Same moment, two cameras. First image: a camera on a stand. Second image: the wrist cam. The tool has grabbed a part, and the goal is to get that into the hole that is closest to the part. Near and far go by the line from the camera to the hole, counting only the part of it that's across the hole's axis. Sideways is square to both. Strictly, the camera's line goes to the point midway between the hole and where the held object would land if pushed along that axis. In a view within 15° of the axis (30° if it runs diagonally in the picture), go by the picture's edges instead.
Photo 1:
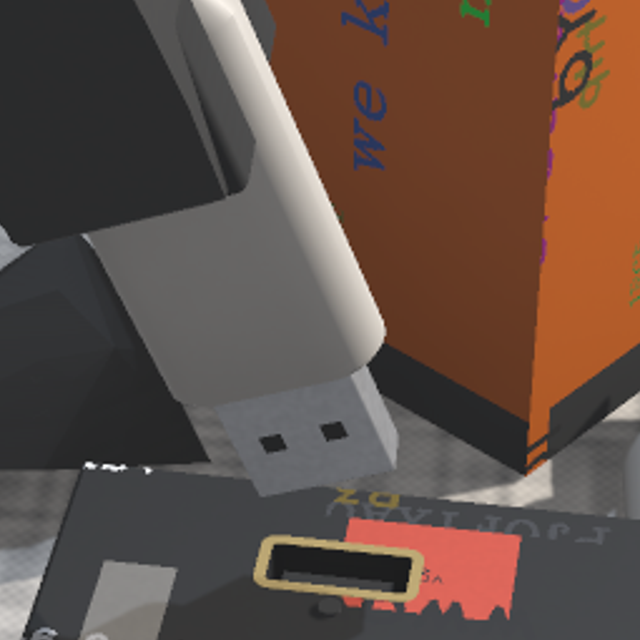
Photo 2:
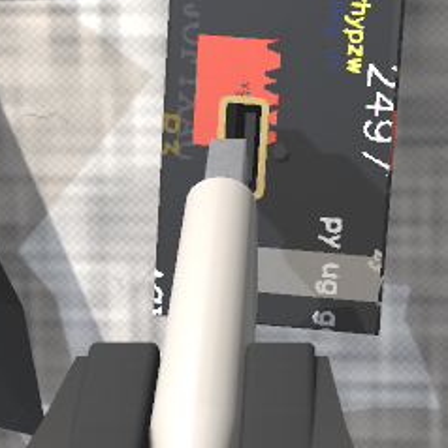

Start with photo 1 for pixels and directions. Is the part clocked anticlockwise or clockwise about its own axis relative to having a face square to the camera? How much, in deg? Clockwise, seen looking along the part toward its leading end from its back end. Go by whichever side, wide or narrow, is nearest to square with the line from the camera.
22° clockwise
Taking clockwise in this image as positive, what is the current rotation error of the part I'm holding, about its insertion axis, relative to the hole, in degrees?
-3°
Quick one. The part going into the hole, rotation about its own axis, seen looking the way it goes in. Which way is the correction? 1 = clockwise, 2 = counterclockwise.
1
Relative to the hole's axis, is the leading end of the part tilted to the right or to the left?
Right
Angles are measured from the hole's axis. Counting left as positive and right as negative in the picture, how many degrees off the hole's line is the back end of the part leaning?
20°
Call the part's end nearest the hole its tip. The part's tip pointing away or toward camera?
away
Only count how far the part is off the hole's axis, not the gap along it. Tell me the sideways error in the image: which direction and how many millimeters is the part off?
Left, 0.8 mm
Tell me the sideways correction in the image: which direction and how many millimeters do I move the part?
Right, 0.8 mm
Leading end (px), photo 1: [329, 467]
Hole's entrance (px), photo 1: [339, 568]
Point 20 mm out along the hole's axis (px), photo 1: [340, 385]
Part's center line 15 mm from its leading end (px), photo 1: [265, 335]
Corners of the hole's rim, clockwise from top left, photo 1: [273, 542], [413, 557], [406, 594], [264, 579]
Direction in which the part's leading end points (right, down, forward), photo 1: [0.33, 0.67, 0.66]
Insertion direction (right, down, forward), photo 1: [-0.01, 0.74, 0.68]
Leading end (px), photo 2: [229, 177]
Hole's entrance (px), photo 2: [241, 147]
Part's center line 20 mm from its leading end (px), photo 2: [218, 287]
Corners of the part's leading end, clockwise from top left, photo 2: [209, 137], [246, 137], [248, 215], [213, 215]
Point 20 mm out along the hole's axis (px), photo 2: [220, 191]
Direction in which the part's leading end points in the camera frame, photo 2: [0.00, -0.45, 0.89]
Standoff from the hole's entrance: 11.2 mm
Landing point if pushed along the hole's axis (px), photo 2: [241, 153]
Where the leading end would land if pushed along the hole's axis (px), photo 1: [329, 567]
